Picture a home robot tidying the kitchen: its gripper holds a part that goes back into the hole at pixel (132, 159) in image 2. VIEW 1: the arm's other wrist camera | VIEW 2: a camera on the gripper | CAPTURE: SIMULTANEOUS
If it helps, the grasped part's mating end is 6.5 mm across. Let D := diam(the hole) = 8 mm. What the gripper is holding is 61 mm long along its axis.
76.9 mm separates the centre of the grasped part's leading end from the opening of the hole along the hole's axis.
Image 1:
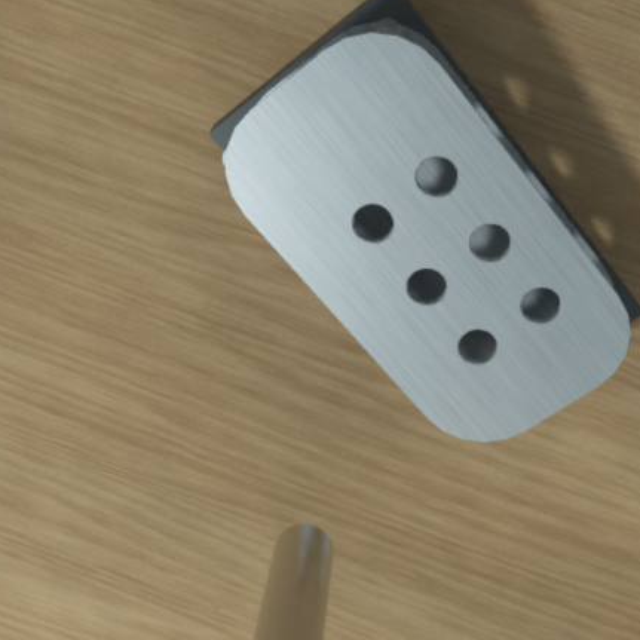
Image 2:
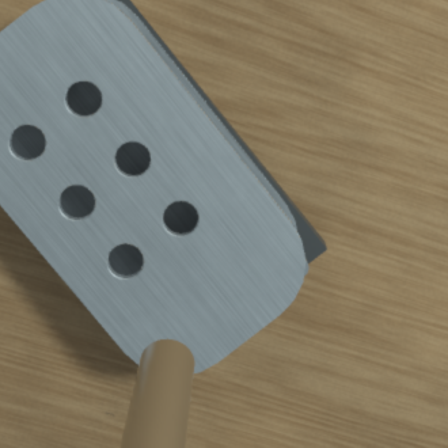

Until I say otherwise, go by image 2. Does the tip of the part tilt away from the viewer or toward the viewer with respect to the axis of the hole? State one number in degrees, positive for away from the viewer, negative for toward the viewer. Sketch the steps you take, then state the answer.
Tip at (167, 363)
10 mm back along its center line: (156, 424)
If it were straight, that would be at (160, 413)
The difference has a component of 12.5 px away from the viewer
At about 9.16 px/mm, that's 12.5 / 9.16 = 1.4 mm
Its back end leans asin(1.4 / 10) = 8° that way, so its tip points toward the viewer
Final answer: -8
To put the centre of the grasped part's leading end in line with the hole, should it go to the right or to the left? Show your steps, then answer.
Tip at (167, 363), hole at (132, 159)
Gap along the axis ≈ 76.9 mm
Pushed straight in, it lands at (190, 184)
Its miss has a component of 63.0 px to the right
Scale that way ≈ 4.49 px/mm
Offset = 63.0 / 4.49 = 14.0 mm
Final answer: Left
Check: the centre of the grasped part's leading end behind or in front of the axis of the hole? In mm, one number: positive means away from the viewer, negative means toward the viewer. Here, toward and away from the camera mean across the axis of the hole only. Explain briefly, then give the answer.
Image 2: tip at (167, 363), hole at (132, 159)
Image 1: tip at (303, 550), hole at (426, 287)
Let g be the gap along the axis, d the offset away from image 2's camera, and s the offset to the right in image 2
s ≈ 14.0 mm
In image 2 it looks 19.8 mm out along the axis: 0.26 g + 0.95 d - 0.16 s = 19.8
In image 1 it looks 28.7 mm out along the axis: 0.44 g - 0.86 d - 0.25 s = 28.7
Solving: g = 77.2 mm, d = 2.1 mm
Final answer: 2.1
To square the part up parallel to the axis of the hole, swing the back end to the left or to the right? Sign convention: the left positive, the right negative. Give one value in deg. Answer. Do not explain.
0
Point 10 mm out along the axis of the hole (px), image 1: (426, 310)
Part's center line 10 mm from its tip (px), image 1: (292, 617)
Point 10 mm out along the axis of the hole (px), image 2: (126, 171)
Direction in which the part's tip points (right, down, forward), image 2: [0.00, -0.21, 0.98]
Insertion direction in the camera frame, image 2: [-0.04, -0.08, 1.00]
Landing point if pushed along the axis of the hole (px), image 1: (362, 260)
